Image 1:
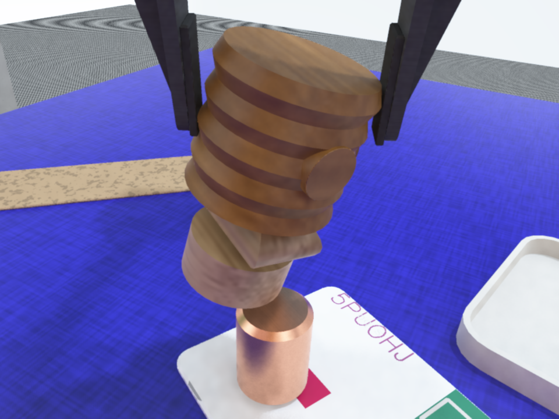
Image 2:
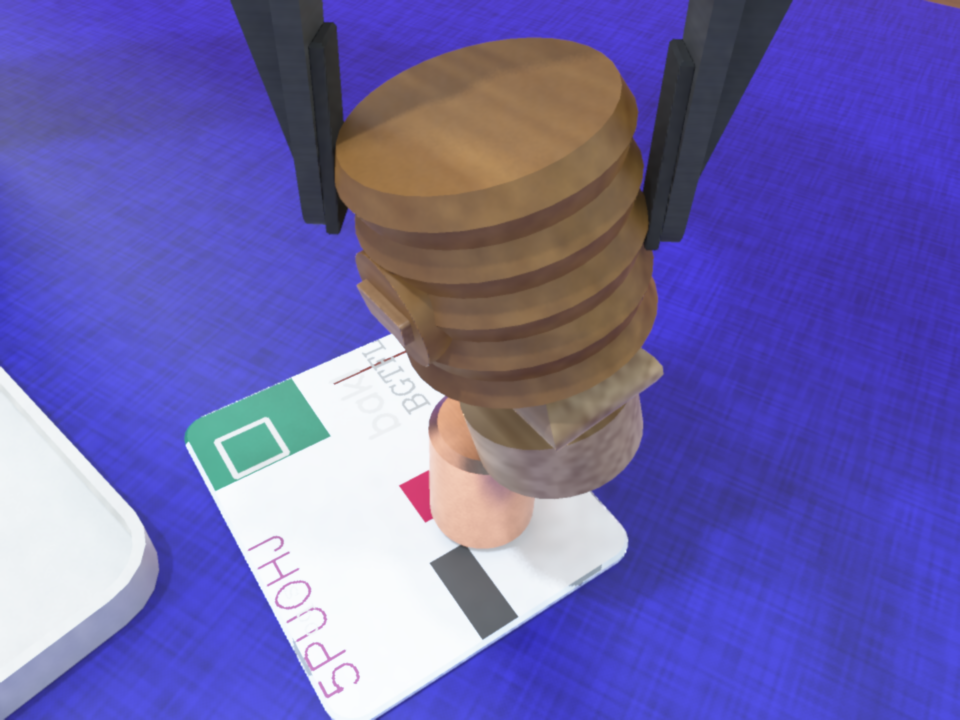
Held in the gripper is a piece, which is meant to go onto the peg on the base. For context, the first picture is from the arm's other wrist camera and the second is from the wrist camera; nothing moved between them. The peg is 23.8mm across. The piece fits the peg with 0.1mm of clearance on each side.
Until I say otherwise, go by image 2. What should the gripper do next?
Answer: Swing the piece's back end 15° right, pivoting on its leading end. Move the piece 14.1 mm left and 6.2 mm away from the camera. Then slide it straight on.
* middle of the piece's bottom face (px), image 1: (232, 270)
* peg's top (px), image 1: (275, 307)
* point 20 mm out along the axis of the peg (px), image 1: (277, 254)
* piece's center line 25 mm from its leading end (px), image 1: (254, 205)
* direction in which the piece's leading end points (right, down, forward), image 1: [-0.30, 0.80, 0.53]
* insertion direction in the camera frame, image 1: [-0.04, 0.85, 0.52]
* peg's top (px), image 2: (486, 420)
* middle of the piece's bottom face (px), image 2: (558, 429)
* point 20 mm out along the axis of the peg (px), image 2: (490, 353)
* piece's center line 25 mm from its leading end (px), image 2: (534, 336)
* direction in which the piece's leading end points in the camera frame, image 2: [0.23, 0.68, 0.69]
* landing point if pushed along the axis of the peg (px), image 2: (554, 453)
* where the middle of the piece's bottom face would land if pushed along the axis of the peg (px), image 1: (233, 289)
